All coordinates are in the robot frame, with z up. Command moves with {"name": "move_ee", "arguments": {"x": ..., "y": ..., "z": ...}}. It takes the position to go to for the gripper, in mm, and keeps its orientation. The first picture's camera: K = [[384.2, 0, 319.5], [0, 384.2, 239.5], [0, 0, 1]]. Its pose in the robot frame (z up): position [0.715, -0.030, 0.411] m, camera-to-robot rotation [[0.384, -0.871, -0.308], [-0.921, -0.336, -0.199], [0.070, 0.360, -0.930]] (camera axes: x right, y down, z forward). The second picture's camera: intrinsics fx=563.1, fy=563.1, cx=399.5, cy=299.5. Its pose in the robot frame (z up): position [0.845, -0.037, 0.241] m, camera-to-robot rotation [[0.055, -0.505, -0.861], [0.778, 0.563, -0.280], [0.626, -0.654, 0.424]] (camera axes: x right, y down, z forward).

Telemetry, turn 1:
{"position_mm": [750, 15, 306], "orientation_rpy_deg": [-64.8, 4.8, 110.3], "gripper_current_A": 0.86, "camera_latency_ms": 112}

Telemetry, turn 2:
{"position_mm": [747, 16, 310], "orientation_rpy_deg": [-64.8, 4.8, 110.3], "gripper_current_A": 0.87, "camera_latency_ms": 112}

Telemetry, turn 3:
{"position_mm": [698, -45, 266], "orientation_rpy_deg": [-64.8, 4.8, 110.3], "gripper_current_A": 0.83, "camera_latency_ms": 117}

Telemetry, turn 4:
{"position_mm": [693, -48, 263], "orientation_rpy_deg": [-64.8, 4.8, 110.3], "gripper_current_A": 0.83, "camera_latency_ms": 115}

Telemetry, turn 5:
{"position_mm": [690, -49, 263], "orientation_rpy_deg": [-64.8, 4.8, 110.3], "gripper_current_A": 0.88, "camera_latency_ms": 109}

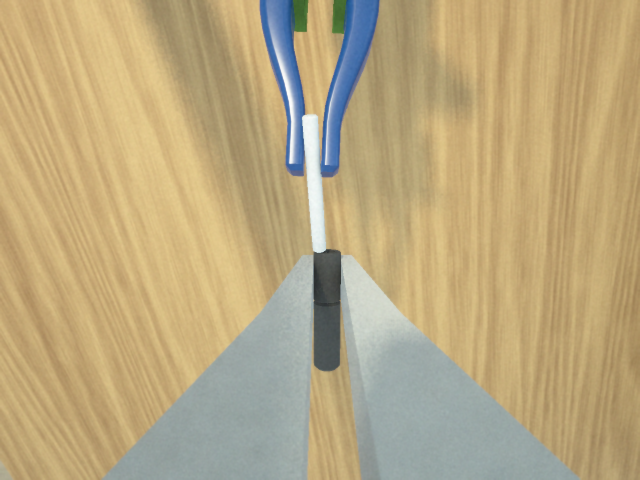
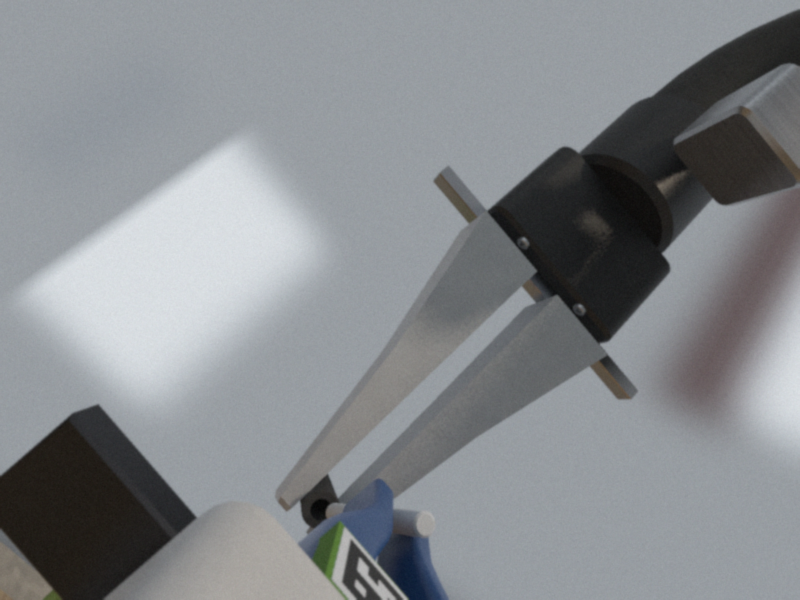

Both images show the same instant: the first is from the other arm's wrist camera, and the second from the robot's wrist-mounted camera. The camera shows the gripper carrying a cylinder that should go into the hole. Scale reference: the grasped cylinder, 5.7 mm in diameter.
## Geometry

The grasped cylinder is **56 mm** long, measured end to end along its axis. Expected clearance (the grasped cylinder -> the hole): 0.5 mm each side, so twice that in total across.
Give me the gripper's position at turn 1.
[750, 15, 306]

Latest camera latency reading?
109 ms
